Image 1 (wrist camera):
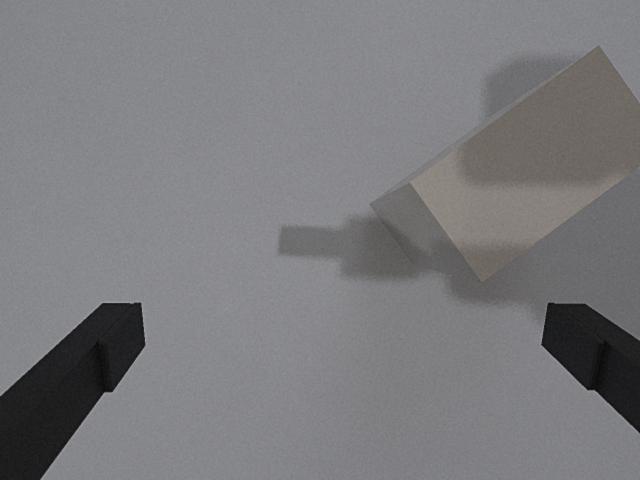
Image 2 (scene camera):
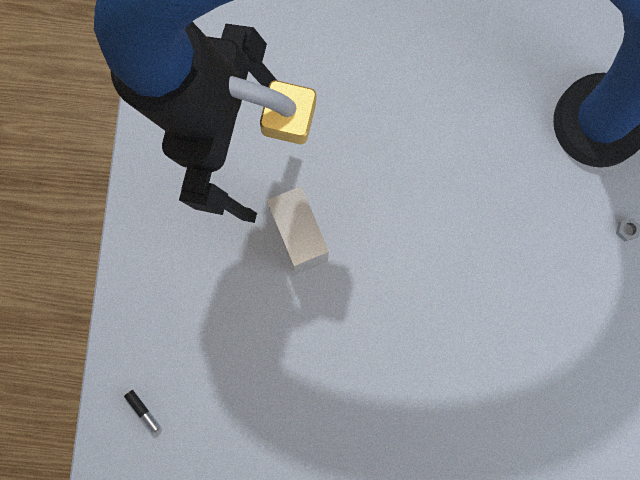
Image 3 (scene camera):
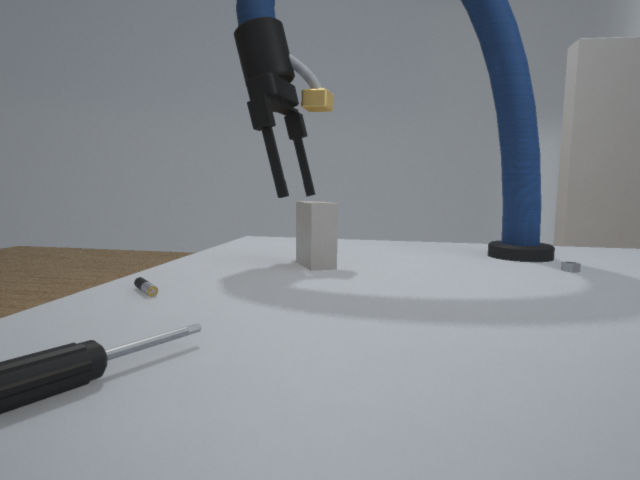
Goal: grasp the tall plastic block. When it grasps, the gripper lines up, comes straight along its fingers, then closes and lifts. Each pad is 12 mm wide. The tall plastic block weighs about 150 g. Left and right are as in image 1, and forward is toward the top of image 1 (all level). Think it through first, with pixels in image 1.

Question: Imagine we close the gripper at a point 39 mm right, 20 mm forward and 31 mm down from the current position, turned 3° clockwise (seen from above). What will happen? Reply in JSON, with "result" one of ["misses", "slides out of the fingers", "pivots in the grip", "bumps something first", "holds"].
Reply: Open fingertips: [302, 233] and [611, 251]
Their height above the table: 54 mm
Way in: clear.
The fingers overlap it by 28 mm from their tips.
They meet a corner or a slope.
That's too steep for friction to hold.
Answer: {"result": "slides out of the fingers"}
